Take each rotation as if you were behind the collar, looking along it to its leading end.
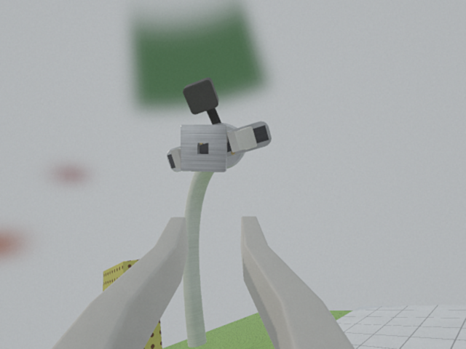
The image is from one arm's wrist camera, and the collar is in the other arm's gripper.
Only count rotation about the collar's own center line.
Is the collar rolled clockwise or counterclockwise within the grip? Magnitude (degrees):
17.4° counterclockwise
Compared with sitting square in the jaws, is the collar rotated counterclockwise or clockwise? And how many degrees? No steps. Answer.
17.4° counterclockwise
